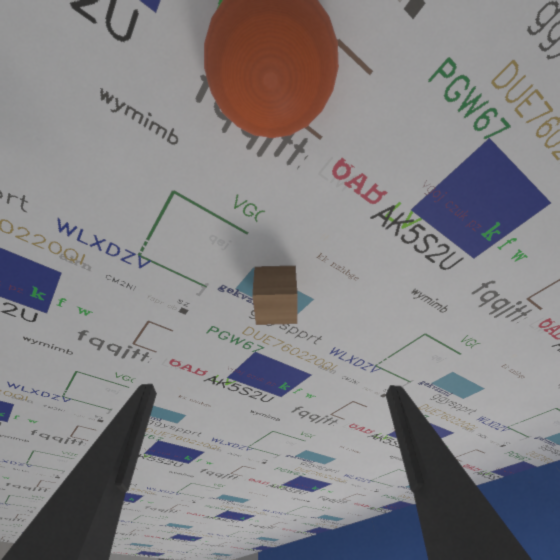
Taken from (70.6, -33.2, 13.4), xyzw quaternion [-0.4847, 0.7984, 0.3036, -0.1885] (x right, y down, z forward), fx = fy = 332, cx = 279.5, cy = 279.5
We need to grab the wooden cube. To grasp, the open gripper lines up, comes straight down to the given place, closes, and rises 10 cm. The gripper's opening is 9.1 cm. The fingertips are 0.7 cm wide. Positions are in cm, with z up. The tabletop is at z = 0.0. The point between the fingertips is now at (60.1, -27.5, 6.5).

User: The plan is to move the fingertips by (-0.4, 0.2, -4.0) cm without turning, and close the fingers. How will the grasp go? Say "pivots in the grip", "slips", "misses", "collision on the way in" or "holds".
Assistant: misses

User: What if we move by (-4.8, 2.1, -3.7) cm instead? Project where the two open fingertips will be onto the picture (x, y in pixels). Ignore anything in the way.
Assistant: (201, 377) and (358, 378)

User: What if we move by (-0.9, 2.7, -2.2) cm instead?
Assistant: (138, 368) and (326, 369)

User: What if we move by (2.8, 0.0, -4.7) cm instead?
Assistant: (141, 261) and (344, 264)
